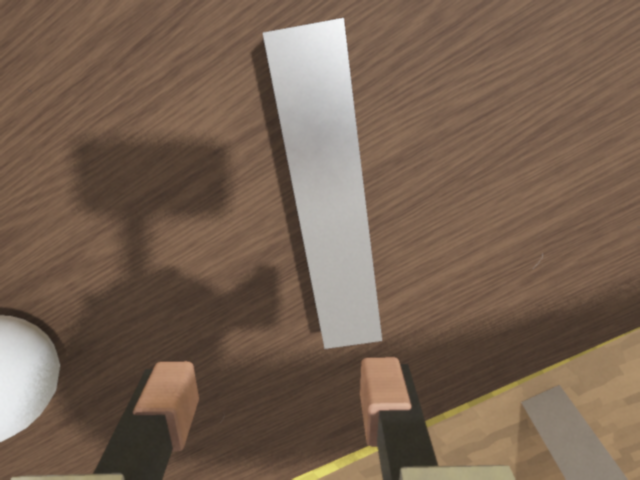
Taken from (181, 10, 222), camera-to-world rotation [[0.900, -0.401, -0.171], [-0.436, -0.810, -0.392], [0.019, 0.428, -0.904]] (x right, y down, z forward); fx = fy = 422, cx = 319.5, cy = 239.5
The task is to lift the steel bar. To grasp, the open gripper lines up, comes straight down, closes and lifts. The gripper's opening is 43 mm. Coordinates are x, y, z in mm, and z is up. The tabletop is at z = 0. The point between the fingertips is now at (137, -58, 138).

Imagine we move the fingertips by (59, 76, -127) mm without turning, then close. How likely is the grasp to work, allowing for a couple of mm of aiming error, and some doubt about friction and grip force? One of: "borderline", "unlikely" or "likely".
unlikely

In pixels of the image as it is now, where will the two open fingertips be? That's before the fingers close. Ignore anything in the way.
(285, 6) and (383, 5)

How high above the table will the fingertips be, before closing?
11 mm

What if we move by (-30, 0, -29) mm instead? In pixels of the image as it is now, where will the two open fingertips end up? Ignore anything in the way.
(141, 348) and (269, 346)

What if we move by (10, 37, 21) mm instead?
(101, 309) and (343, 305)

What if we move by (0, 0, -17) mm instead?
(210, 340) and (354, 337)

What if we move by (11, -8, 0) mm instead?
(248, 386) and (410, 383)

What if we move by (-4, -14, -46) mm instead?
(237, 321) and (351, 319)

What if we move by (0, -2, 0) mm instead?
(200, 386) and (363, 382)
